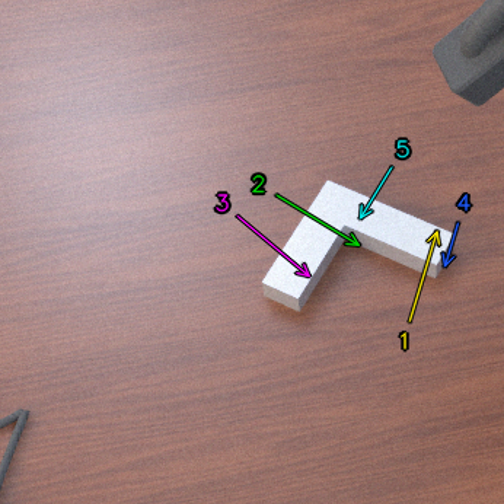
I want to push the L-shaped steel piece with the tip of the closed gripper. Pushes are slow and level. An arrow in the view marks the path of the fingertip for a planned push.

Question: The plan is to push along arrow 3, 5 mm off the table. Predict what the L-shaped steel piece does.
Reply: It slides, and turns counterclockwise by about 25° (seen from above).
